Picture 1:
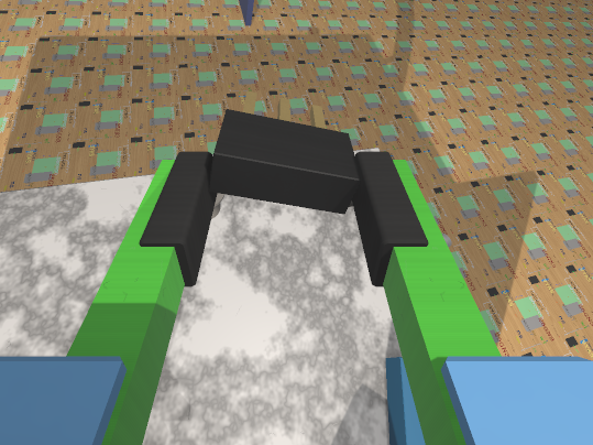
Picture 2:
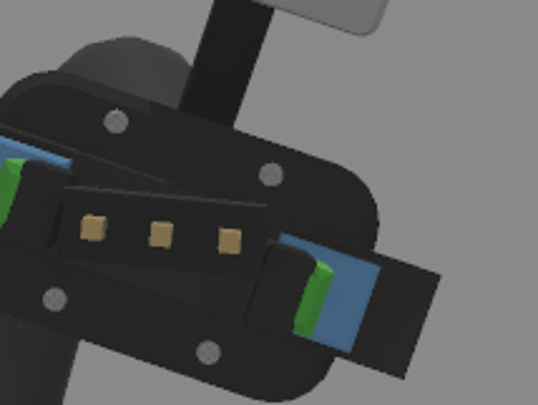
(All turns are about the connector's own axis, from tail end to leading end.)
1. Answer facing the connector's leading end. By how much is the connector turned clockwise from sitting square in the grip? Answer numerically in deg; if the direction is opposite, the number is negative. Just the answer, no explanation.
-13
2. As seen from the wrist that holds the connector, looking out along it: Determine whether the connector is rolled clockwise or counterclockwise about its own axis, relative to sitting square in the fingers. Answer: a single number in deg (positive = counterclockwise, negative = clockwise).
-13
